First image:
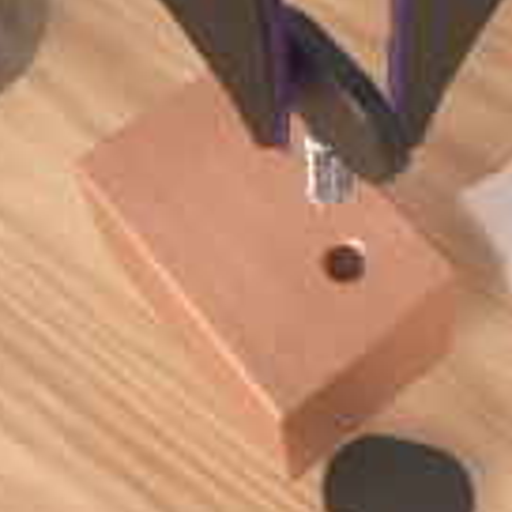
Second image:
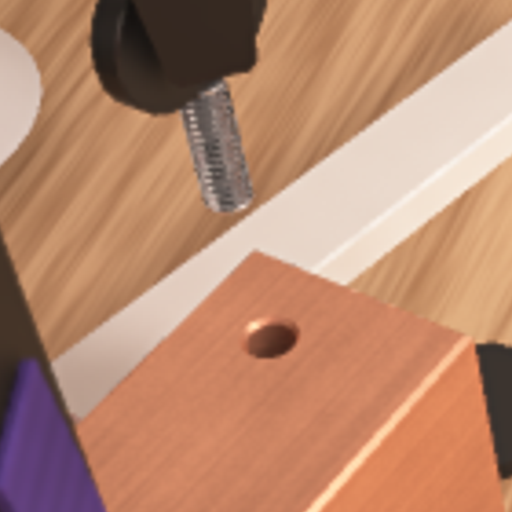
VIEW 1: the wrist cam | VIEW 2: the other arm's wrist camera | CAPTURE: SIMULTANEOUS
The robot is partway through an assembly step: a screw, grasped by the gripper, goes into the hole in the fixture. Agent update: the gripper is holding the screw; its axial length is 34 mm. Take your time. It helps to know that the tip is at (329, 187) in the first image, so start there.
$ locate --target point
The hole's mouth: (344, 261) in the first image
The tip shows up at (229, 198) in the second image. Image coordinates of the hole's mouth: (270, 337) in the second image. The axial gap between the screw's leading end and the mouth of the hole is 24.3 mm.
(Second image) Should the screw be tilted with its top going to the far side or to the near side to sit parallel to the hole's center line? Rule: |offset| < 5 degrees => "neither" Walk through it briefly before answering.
If it were straight, the screw would be seen about 51° from end-on
It's seen about 53° from end-on
Its top leans 53 - 51 = 2° to the far side, so its tip points to the near side
Answer: neither
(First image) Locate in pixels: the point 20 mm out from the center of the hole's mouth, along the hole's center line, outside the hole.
(342, 201)
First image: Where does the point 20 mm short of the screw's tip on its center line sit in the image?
(329, 116)
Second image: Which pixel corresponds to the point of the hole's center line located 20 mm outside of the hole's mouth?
(234, 217)
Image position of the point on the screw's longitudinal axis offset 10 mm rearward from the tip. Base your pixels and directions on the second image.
(211, 128)
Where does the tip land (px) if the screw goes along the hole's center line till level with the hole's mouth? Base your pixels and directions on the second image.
(272, 346)
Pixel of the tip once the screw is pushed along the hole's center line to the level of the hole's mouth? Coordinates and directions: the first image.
(333, 261)
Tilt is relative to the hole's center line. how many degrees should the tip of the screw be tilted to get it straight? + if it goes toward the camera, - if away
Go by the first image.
+2°
